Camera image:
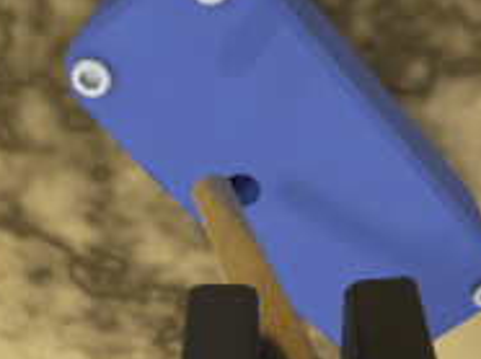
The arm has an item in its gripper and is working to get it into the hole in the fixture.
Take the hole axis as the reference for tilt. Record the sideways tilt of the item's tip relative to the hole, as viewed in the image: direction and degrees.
Left, 16°
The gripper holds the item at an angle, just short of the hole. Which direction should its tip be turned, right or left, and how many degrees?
Right, 16 degrees
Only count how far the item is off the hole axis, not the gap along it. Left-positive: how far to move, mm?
-3.8 mm
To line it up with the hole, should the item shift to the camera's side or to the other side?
the other side
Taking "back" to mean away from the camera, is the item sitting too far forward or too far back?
too far forward
